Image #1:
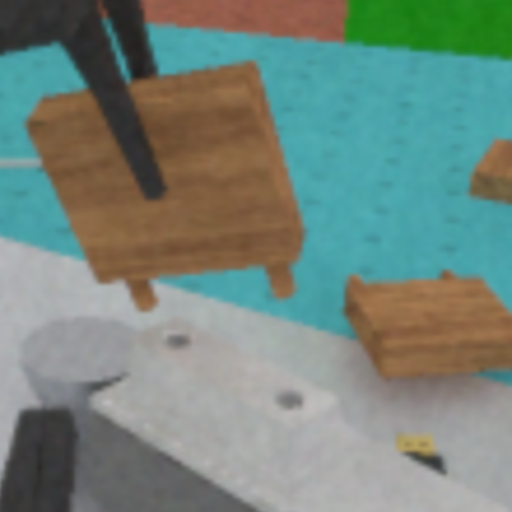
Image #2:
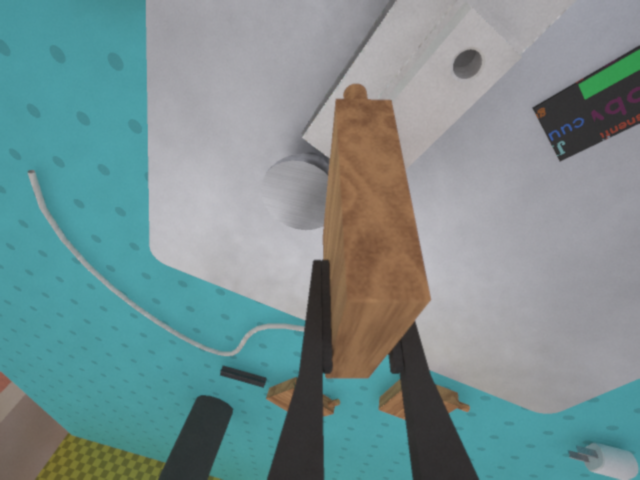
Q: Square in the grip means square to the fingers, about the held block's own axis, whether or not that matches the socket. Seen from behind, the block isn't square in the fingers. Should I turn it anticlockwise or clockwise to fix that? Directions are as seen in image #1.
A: anticlockwise
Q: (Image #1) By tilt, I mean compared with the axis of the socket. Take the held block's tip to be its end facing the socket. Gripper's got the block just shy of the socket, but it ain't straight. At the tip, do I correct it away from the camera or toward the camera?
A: Toward
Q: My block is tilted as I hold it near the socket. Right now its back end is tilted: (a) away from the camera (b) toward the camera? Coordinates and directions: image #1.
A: b
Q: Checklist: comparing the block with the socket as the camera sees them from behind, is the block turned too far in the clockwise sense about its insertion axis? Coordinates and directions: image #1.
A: No
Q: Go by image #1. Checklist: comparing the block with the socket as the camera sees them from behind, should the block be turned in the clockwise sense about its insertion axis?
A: Yes
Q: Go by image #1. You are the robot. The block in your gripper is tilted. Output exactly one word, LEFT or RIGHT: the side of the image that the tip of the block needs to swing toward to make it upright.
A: LEFT
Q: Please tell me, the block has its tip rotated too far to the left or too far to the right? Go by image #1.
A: Too far to the right.
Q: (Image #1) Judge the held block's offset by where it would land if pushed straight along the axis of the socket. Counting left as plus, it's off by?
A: 5 mm
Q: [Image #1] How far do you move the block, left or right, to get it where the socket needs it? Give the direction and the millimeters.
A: 5 mm right
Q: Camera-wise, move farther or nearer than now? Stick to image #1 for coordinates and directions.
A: Nearer
